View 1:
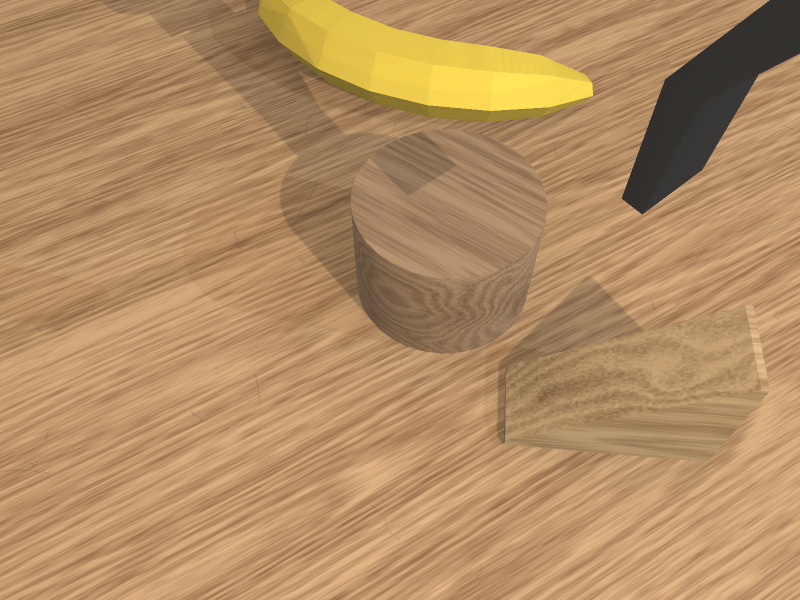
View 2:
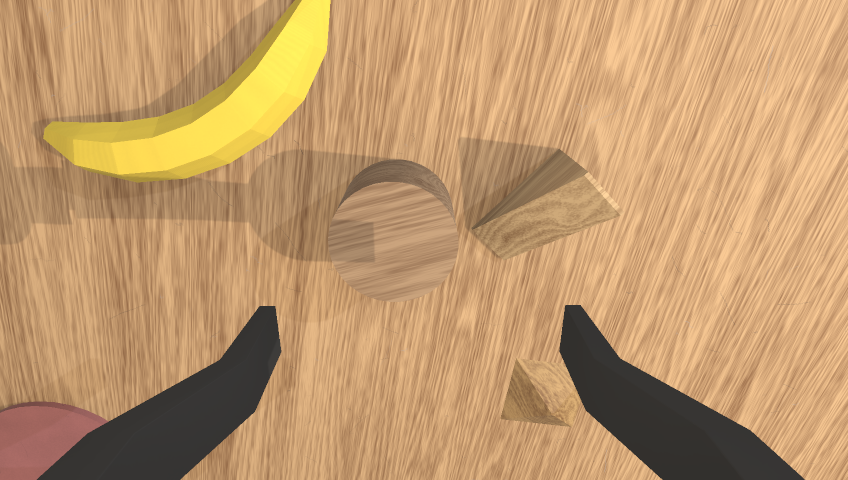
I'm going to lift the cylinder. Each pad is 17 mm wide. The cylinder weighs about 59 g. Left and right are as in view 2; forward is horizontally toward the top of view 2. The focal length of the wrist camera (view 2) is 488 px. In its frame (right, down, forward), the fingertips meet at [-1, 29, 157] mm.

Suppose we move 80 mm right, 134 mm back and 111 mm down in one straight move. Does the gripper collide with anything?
Yes.

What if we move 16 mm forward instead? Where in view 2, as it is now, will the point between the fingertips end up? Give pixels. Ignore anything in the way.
[420, 285]

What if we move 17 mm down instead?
[420, 302]
